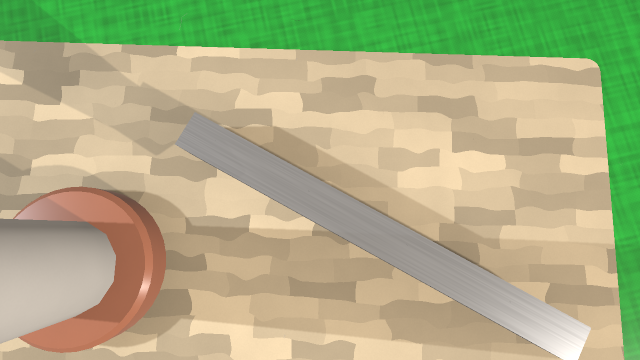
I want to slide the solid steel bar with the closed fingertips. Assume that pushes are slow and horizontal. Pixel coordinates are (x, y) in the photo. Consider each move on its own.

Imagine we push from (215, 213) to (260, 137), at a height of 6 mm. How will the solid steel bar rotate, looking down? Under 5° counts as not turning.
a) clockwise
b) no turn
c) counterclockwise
a

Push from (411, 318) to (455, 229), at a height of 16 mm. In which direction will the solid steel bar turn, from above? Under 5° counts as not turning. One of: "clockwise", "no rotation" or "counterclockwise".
counterclockwise

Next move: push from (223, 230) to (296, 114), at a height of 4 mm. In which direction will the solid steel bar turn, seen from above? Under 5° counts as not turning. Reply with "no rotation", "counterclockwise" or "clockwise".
clockwise
